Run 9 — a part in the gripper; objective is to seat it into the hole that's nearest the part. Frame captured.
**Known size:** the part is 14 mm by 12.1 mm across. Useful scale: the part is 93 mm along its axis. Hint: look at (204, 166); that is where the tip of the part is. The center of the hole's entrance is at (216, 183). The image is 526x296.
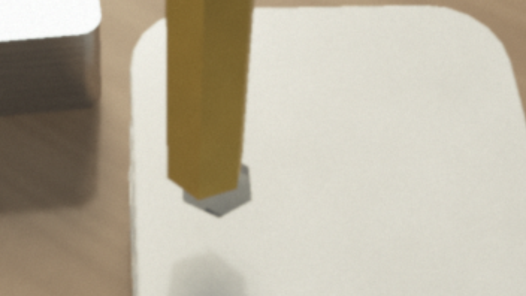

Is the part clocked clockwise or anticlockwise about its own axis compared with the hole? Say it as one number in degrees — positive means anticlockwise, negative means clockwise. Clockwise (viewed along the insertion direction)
-13
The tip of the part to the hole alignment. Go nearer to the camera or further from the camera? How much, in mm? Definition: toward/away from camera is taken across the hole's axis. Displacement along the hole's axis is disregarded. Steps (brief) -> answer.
Tip at (204, 166), hole at (216, 183)
Gap along the axis ≈ 14.5 mm
Pushed straight in, it lands at (200, 209)
Its miss has a component of 27.4 px nearer to the camera
Scale that way ≈ 4.75 px/mm
Offset = 27.4 / 4.75 = 5.8 mm
Final answer: 5.8 mm further
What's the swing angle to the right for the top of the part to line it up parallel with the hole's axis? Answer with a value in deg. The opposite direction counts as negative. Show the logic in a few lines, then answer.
Tip at (204, 166)
30 mm back along its center line: (208, 56)
If it were straight, that would be at (215, 61)
The difference has a component of 6.7 px to the left
At about 6.55 px/mm, that's 6.7 / 6.55 = 1.0 mm
Its top leans asin(1.0 / 30) = 2° that way, so its tip points to the right
Final answer: 2
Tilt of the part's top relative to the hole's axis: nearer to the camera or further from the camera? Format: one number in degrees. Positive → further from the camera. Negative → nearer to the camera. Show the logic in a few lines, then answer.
Tip at (204, 166)
30 mm back along its center line: (208, 56)
If it were straight, that would be at (215, 61)
The difference has a component of 4.3 px further from the camera
At about 5.21 px/mm, that's 4.3 / 5.21 = 0.8 mm
Its top leans asin(0.8 / 30) = 2° that way, so its tip points nearer to the camera
Final answer: 2
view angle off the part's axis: 34°
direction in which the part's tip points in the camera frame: [0.03, 0.64, 0.77]
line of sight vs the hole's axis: 32°
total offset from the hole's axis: 6.2 mm
